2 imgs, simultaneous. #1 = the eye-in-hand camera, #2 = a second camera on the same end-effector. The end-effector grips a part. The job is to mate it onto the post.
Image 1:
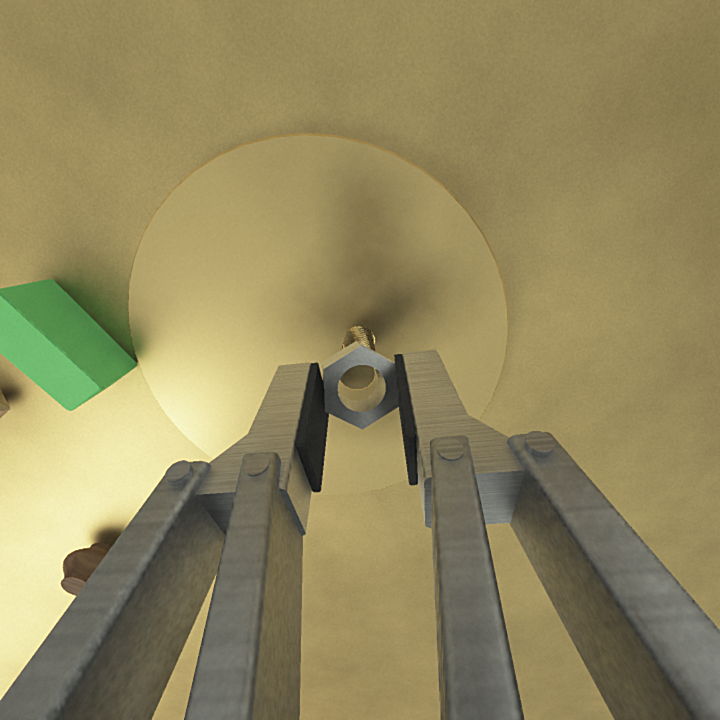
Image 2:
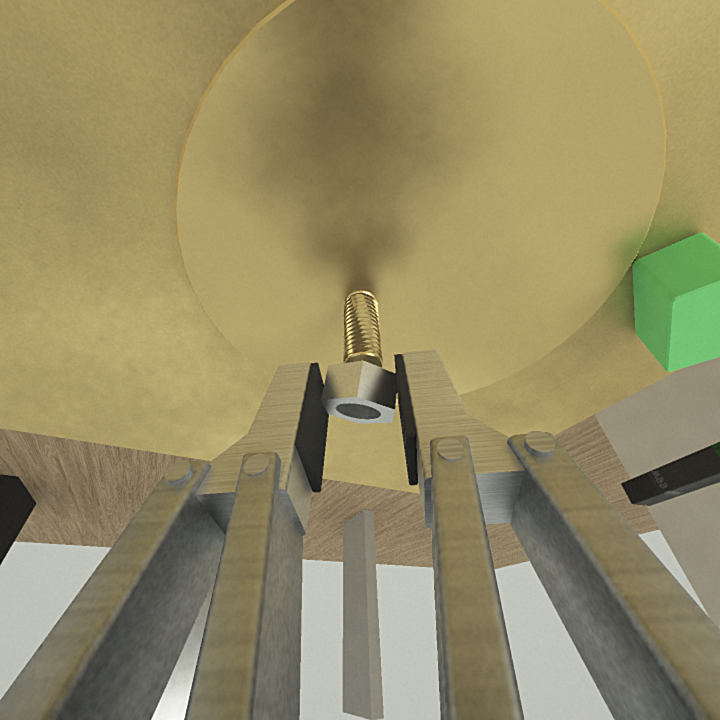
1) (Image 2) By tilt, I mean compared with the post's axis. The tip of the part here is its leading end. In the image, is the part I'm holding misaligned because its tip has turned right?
Yes
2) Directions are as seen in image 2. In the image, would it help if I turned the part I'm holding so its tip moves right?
No
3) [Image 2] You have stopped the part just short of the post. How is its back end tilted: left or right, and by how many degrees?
Left, 10°
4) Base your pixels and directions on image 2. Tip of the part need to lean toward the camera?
No
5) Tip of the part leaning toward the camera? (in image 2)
Yes
